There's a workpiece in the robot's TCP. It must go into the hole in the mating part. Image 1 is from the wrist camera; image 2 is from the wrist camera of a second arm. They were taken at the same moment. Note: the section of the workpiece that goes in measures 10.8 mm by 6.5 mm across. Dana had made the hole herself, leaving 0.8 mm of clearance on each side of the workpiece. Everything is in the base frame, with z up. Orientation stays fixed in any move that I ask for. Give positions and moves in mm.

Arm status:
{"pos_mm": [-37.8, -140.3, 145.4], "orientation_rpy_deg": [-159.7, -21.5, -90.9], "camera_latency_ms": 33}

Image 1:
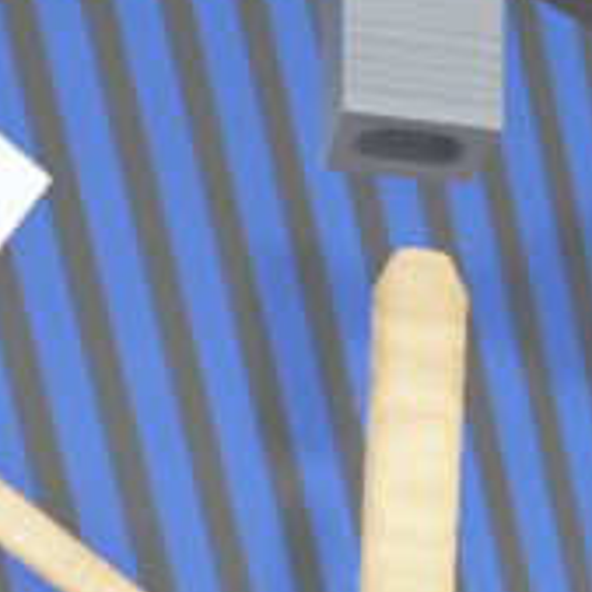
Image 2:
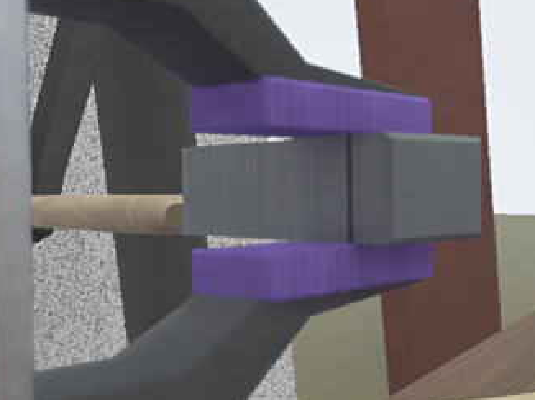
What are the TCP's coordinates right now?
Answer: [-37.8, -140.3, 145.4]

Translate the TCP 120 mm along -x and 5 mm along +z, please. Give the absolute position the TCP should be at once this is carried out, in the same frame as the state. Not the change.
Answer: [-157.8, -140.3, 150.4]
